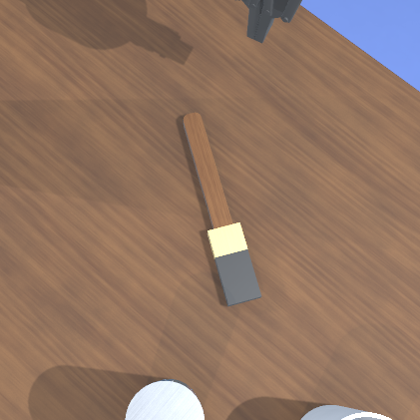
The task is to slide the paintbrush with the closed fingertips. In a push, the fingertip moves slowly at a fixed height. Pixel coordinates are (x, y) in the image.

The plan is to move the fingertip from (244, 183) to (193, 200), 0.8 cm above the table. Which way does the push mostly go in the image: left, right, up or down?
left

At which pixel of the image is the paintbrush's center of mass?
(220, 217)

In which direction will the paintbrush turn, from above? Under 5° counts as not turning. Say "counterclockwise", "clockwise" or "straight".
counterclockwise
